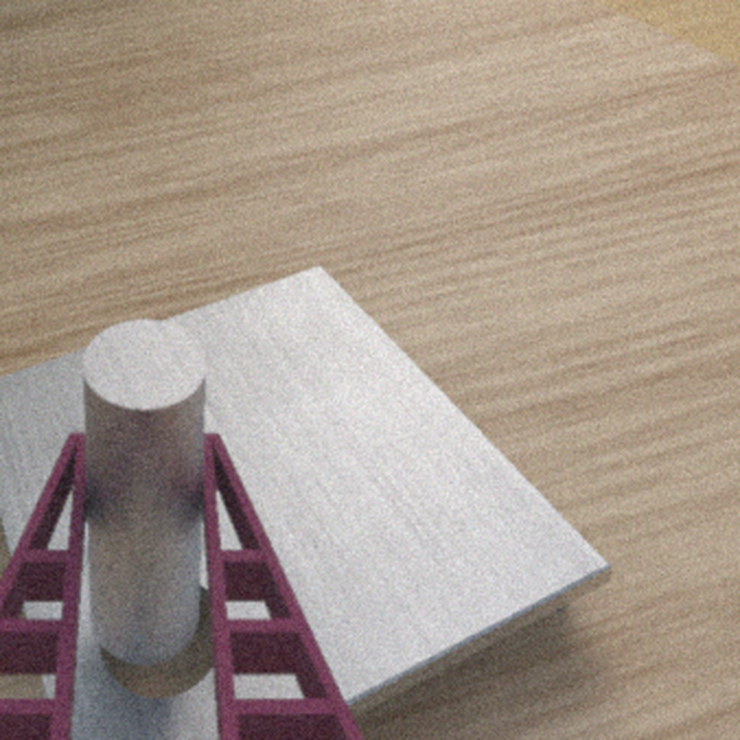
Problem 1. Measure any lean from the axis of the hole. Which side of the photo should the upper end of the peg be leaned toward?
The left.
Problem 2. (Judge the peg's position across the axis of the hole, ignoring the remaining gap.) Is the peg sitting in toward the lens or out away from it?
out
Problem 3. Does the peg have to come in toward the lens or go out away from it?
in
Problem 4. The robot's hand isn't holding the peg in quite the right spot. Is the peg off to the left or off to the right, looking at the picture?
It's off to the left.
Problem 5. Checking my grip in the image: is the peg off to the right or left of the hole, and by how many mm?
Left, 1.9 mm
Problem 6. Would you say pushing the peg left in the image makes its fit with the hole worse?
Yes
